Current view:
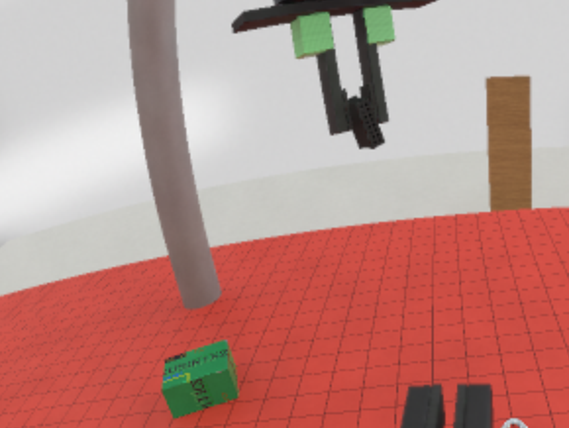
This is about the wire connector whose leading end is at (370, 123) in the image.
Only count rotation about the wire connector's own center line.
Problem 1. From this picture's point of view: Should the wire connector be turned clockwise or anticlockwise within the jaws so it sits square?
clockwise
